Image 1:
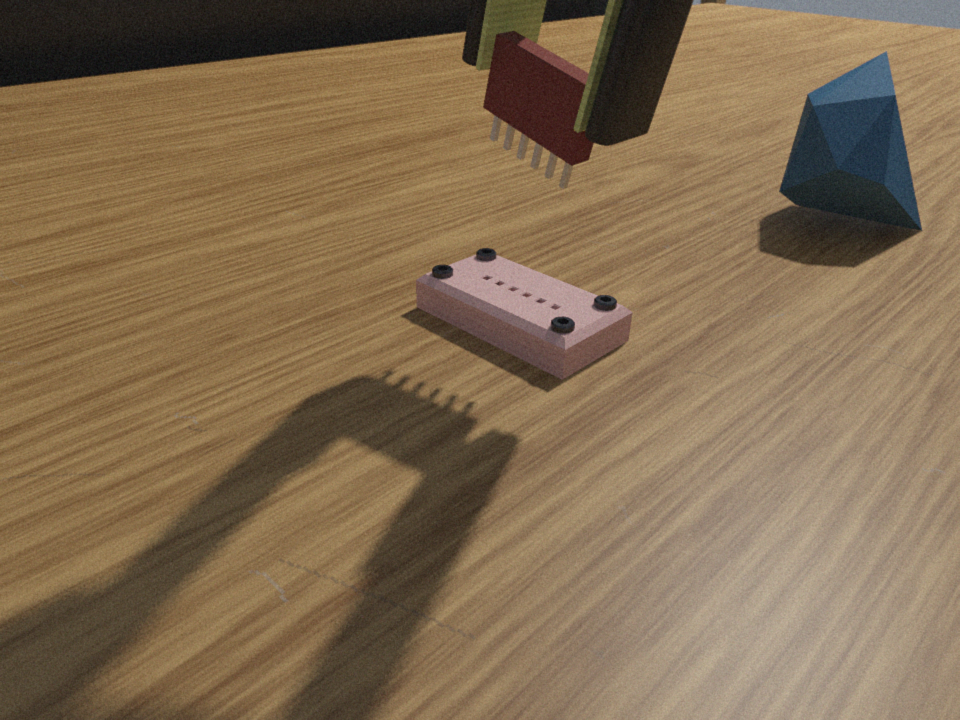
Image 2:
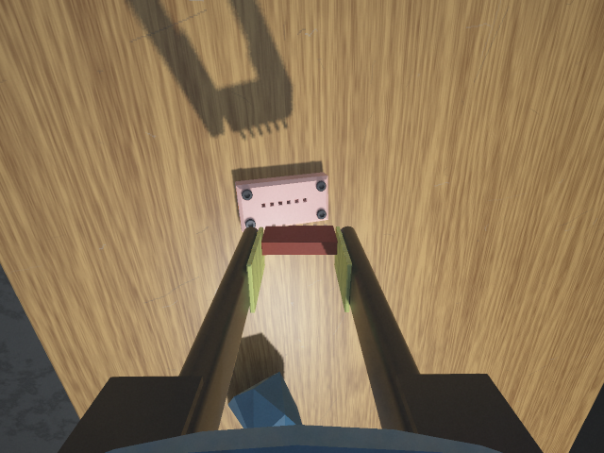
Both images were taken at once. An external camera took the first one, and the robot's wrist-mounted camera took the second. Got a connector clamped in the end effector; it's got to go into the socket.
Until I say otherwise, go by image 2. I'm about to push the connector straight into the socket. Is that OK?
No. Tilt the connector's tail end 15° right and 2° down in the image, pivoting on its leading end. Twist it 3° counterclockwise, as seen from its tail end. Then guide it straight in.
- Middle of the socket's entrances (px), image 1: [519, 291]
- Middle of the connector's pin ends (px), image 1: [527, 162]
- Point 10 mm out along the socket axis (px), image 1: [521, 258]
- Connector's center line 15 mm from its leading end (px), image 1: [540, 106]
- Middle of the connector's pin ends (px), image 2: [299, 225]
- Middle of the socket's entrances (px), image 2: [284, 202]
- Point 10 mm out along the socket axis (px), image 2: [288, 208]
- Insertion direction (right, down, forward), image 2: [-0.26, -0.38, 0.89]
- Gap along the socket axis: 36.4 mm
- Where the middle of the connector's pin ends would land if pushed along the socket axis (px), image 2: [284, 202]
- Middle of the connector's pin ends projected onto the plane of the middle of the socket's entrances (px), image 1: [519, 291]
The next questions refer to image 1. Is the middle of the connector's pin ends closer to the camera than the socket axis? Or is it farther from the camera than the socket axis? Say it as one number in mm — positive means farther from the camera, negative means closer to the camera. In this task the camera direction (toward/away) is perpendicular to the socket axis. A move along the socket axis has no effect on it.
-0.2
